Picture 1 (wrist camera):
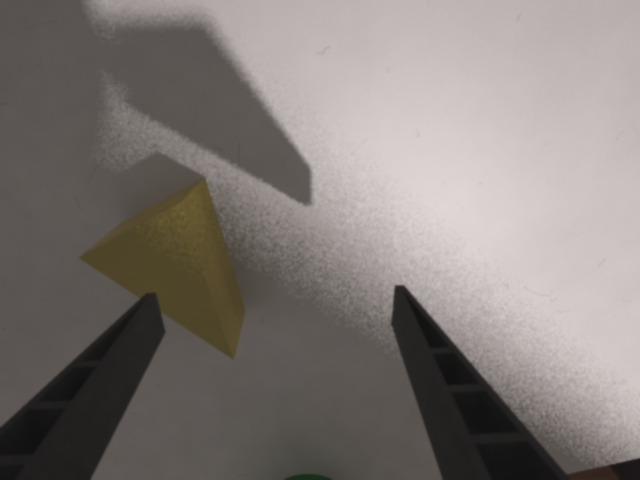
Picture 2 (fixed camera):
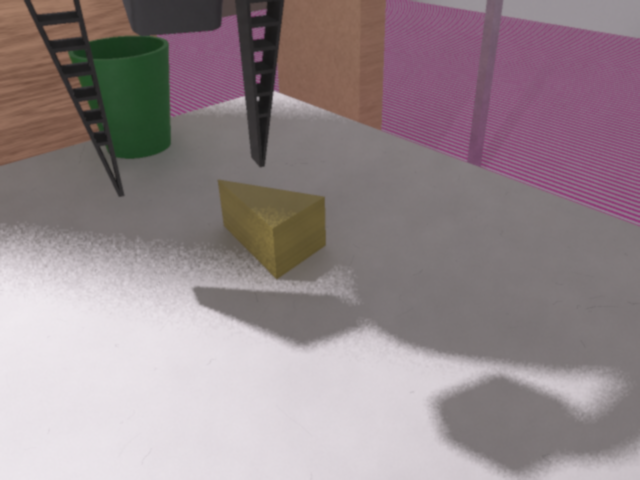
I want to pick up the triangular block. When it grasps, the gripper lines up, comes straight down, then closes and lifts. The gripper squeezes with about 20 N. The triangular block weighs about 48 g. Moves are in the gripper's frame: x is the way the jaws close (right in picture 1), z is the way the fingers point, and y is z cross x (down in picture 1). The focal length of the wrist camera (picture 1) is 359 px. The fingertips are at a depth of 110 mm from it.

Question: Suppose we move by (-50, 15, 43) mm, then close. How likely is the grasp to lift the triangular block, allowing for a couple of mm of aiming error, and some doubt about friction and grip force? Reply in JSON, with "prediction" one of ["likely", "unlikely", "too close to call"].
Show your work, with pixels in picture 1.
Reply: Open fingertips: (85, 285) and (253, 279)
Their height above the table: 20 mm
Way in: clear.
The fingers overlap it by 15 mm from their tips.
Width at the pads: 31 mm
Once gripped, the pads press on it about 20° from head-on.
Weight: about 48 g
Center of mass: (181, 258), 10 mm horizontally from the middle of where it's gripped
The pads can hold that.
Answer: {"prediction": "likely"}

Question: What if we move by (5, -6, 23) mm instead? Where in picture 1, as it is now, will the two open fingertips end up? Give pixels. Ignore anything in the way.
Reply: (195, 259) and (394, 254)

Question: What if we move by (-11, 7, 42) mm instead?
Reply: (174, 265) and (343, 260)

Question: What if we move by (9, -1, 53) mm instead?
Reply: (224, 236) and (385, 232)

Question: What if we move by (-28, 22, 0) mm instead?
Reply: (88, 370) and (305, 362)

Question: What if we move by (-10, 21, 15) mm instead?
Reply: (160, 335) and (353, 328)

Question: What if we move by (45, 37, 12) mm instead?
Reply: (311, 370) and (493, 363)

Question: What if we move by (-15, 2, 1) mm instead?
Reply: (112, 318) and (342, 310)
